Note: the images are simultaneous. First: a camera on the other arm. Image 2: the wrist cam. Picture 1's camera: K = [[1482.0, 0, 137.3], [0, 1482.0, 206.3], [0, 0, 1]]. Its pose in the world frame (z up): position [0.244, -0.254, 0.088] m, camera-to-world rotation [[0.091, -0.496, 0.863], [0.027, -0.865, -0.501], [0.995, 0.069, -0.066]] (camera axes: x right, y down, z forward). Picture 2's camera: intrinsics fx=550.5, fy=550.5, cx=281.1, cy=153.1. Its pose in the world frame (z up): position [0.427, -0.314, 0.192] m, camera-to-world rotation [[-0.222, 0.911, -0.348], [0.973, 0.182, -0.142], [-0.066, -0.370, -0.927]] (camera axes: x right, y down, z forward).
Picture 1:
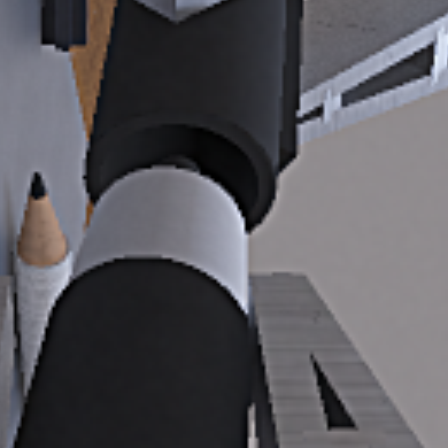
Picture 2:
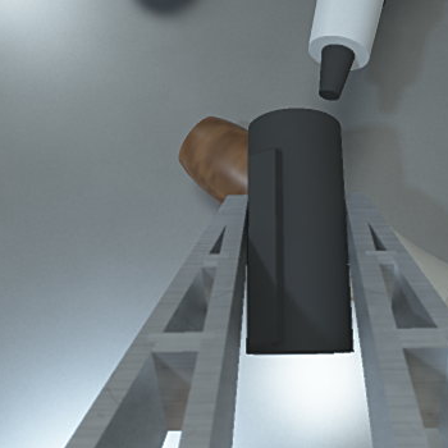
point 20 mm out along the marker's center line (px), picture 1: [191, 89]
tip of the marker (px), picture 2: [329, 95]

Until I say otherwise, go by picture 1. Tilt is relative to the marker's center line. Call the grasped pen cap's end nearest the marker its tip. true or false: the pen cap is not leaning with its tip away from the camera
false

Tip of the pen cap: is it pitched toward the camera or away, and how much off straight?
Away, 13.6°
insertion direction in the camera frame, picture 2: [0.22, -0.91, 0.36]
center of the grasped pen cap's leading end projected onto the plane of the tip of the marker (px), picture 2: [303, 91]
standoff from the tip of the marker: 9 mm
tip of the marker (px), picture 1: [177, 177]
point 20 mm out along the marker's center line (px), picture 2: [311, 178]
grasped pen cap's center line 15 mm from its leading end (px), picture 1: [190, 93]
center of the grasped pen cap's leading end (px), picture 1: [179, 184]
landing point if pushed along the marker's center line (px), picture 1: [172, 230]
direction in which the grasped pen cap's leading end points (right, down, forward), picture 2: [-0.01, -0.93, 0.38]

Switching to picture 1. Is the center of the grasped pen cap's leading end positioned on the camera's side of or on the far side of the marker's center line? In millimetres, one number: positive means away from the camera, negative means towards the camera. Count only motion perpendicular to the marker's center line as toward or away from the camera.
+6
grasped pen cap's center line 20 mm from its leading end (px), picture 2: [296, 216]
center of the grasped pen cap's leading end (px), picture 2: [294, 128]

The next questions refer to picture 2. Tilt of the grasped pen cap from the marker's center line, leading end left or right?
left

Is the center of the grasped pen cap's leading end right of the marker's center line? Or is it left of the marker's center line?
left
